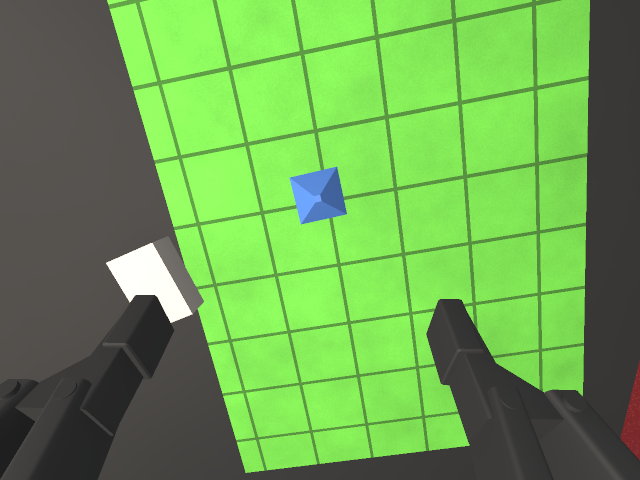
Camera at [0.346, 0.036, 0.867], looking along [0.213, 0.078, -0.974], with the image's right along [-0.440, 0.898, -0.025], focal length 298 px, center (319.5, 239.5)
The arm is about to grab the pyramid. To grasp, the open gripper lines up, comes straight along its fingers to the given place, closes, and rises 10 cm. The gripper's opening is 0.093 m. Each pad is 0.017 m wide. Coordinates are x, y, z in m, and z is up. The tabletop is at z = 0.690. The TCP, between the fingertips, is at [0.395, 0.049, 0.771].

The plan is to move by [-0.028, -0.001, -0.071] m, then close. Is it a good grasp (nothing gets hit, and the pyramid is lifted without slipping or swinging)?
No
